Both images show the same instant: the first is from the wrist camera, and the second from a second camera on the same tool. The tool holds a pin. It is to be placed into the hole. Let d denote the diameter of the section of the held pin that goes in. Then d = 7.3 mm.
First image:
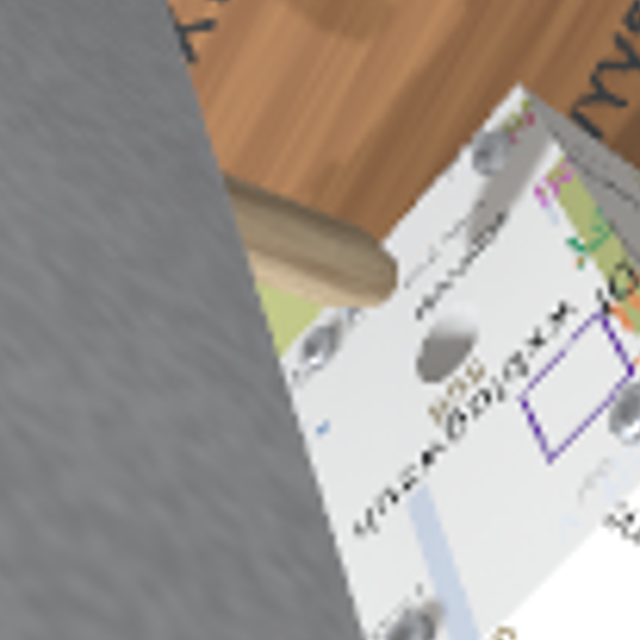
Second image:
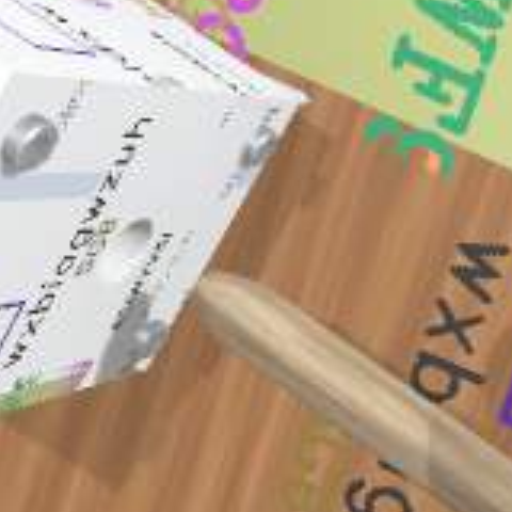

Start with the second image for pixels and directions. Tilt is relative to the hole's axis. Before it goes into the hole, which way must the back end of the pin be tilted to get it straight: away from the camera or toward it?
The back end must be tilted 17° away from the camera.
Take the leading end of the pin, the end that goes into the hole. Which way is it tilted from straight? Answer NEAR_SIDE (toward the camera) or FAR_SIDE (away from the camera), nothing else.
FAR_SIDE
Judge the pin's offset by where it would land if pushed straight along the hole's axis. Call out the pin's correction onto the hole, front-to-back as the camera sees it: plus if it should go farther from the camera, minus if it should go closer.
-3.8 mm
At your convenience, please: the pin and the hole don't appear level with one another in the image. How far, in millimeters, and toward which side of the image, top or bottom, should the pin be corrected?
Toward the bottom, 1.3 mm
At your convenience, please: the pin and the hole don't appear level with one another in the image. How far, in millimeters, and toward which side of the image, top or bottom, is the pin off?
Toward the top, 1.3 mm
